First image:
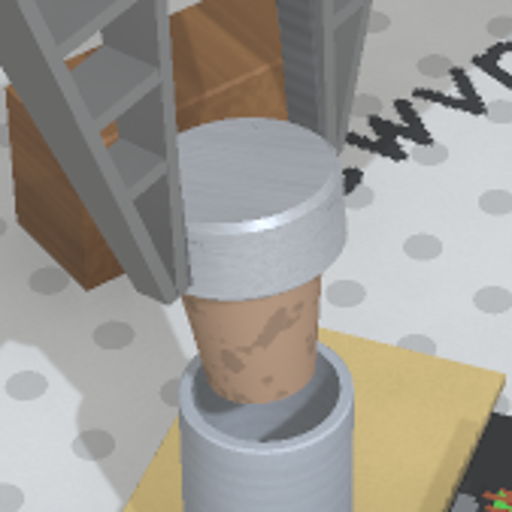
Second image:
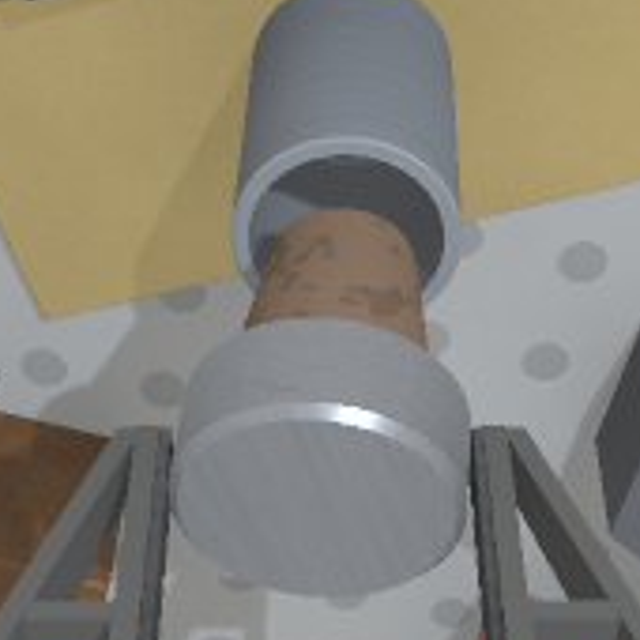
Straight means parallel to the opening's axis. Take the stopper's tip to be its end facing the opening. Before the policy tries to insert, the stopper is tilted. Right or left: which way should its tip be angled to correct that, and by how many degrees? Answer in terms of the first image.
Left, 4.6 degrees
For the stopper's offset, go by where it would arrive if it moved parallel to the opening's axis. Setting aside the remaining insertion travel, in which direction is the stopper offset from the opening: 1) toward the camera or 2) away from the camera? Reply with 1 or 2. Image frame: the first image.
2
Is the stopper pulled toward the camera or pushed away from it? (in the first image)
pushed
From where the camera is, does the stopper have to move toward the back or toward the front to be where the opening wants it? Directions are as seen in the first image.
front
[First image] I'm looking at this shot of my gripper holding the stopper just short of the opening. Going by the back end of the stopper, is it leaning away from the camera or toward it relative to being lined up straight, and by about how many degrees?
Away from the camera, 7.7°
